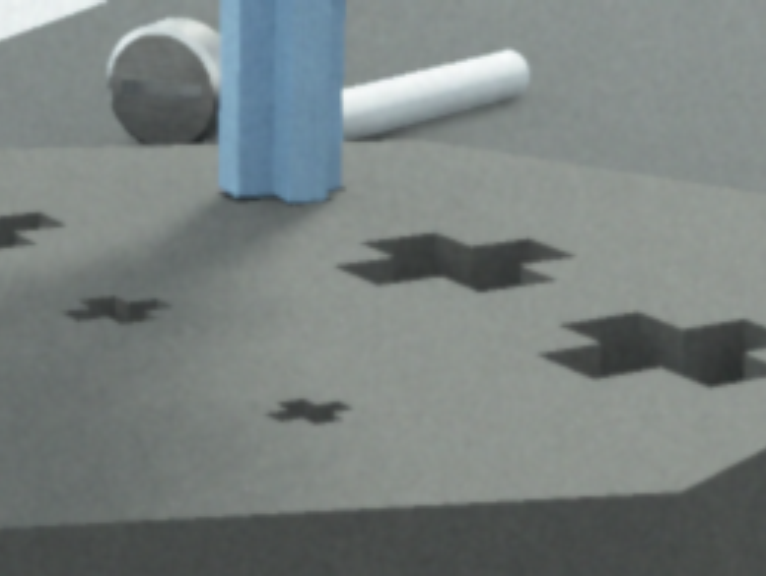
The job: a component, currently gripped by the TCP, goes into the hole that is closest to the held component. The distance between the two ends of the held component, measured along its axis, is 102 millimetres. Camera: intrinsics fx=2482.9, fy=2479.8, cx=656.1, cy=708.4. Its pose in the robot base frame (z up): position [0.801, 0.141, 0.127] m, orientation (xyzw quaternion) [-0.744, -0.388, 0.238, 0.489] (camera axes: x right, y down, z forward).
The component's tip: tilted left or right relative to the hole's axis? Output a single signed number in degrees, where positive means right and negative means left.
-3

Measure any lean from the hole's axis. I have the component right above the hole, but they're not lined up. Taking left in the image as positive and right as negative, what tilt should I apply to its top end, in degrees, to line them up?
3°

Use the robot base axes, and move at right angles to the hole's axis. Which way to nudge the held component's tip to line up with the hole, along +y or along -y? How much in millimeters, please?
2 mm +y

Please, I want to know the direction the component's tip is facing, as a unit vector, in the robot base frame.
[-0.03, -0.04, -1.00]

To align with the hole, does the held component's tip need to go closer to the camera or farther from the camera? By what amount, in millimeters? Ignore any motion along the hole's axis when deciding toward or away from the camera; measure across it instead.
Hard to tell from this view: probably between 1 mm farther and 12 mm farther. I'd look again from closer, or from another side.

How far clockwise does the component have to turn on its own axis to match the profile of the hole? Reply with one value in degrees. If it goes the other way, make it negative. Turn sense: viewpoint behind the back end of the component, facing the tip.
0

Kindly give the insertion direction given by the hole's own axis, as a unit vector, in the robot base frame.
[0.00, 0.00, -1.00]

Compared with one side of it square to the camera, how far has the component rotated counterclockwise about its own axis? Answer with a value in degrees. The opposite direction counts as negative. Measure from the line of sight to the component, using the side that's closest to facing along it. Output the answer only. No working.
+28

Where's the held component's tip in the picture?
[280, 191]

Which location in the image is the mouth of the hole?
[282, 191]

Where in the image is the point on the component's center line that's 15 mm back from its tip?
[281, 107]

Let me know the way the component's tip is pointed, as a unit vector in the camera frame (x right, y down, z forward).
[-0.08, 0.91, 0.41]

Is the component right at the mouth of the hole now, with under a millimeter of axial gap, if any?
yes

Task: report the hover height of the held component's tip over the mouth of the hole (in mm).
1

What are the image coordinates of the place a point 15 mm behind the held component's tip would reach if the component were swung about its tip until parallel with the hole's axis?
[277, 107]
